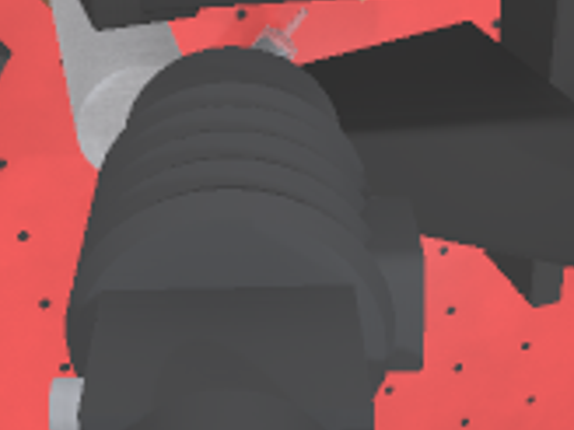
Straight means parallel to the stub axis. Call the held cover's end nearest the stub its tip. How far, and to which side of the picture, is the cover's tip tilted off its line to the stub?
11° to the right

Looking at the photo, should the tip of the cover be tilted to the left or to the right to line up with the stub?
To the left.

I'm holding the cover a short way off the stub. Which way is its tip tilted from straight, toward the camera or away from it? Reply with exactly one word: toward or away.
away

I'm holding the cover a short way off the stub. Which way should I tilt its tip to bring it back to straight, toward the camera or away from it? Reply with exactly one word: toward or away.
toward

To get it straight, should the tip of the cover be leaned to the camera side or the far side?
Lean it 6° to the camera side.

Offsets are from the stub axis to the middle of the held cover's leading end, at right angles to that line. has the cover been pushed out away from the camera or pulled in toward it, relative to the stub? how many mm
pushed out away from the camera, 4.3 mm

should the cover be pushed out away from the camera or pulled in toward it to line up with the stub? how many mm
pulled in toward the camera, 4.3 mm

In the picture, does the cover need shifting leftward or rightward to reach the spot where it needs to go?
It needs shifting leftward.

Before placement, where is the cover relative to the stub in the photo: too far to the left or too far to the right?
It's too far to the right.
